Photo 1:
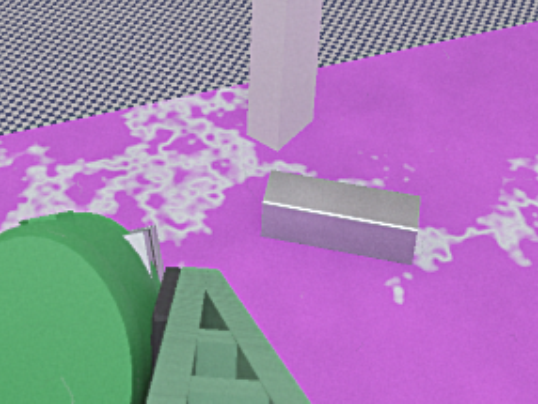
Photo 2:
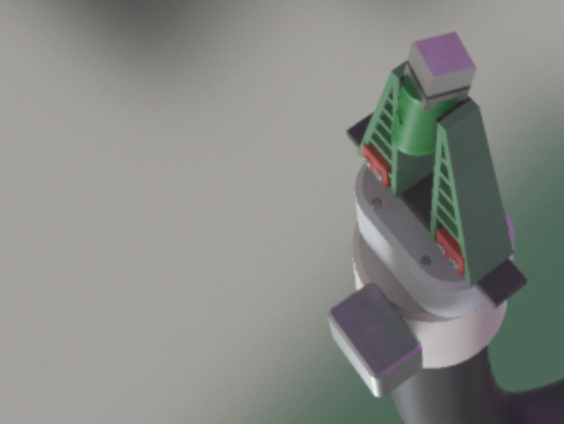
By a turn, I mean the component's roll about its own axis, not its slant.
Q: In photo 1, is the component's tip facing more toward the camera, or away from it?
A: away
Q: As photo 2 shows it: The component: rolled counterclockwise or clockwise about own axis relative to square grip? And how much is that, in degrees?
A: clockwise, 14 deg
